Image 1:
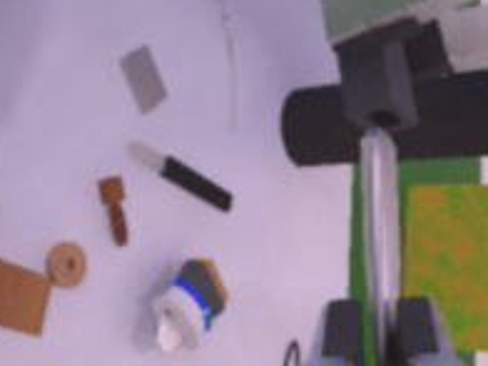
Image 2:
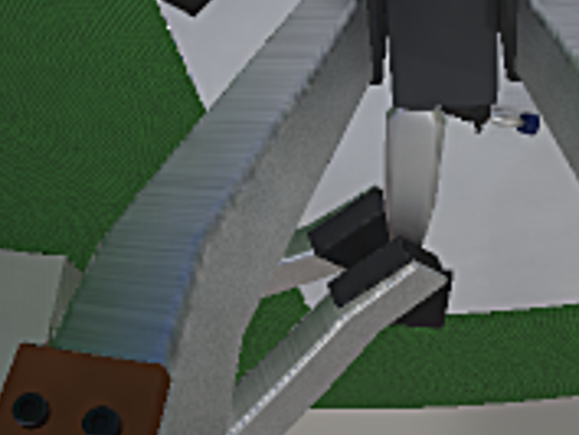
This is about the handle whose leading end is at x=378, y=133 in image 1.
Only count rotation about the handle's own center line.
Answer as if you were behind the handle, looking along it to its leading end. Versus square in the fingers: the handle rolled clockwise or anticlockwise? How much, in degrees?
anticlockwise, 26°

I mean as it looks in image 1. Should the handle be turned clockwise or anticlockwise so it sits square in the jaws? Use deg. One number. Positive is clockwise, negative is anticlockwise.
26

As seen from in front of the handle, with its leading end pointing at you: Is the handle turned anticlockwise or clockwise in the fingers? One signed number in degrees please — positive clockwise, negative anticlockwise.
26

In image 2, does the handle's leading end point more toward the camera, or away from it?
toward
